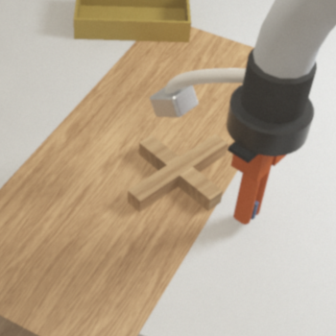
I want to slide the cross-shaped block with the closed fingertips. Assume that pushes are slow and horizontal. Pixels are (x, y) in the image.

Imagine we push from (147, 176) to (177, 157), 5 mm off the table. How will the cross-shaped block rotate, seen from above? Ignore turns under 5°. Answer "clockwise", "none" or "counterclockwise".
clockwise
